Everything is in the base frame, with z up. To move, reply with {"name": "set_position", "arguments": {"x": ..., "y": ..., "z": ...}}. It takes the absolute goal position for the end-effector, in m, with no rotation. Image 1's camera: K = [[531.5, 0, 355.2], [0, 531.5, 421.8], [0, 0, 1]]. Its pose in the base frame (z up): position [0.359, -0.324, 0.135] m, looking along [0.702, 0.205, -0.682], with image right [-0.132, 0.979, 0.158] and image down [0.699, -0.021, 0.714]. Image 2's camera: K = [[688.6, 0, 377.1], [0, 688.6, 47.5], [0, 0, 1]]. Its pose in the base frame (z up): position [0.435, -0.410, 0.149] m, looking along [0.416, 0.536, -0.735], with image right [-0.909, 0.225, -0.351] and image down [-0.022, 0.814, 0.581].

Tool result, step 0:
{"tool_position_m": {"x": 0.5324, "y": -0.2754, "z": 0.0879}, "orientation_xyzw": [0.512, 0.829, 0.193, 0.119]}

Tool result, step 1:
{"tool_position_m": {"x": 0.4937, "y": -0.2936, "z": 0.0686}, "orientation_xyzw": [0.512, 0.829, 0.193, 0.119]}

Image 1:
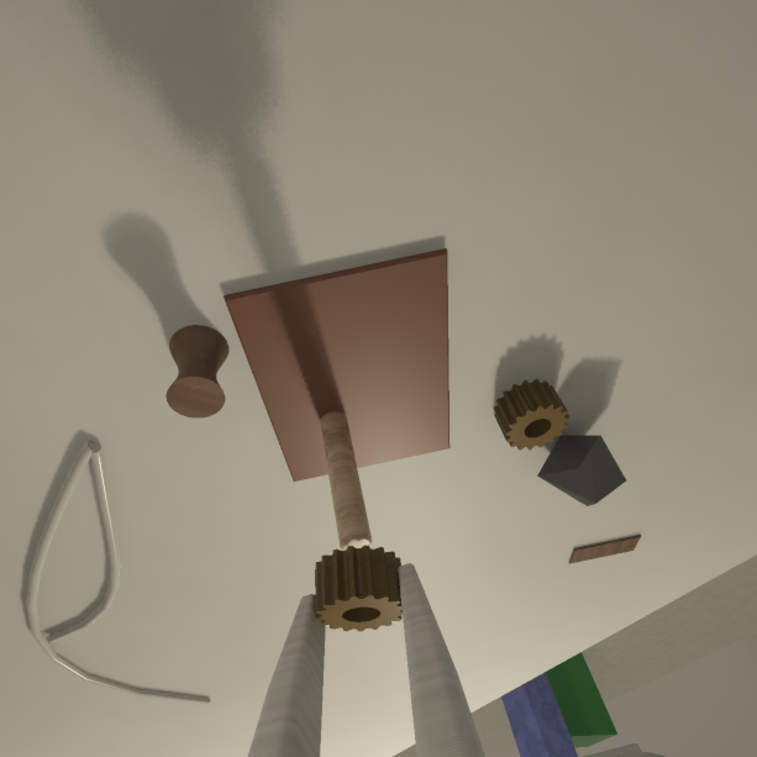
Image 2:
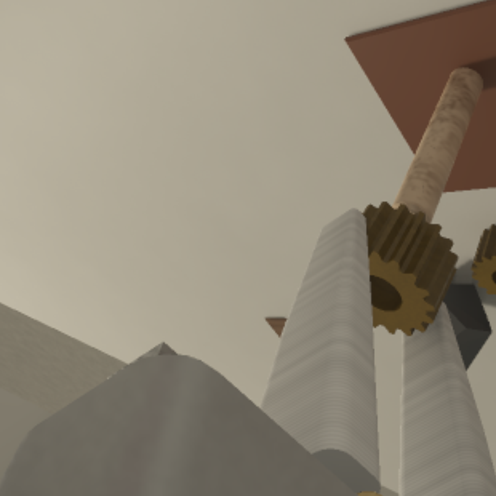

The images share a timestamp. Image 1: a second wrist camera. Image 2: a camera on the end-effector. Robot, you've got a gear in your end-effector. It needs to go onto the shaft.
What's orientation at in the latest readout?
[0.512, 0.829, 0.193, 0.119]
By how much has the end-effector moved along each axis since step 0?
{"x": -0.0387, "y": -0.0182, "z": -0.0193}
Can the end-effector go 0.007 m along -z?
{"name": "set_position", "arguments": {"x": 0.4937, "y": -0.2936, "z": 0.0616}}
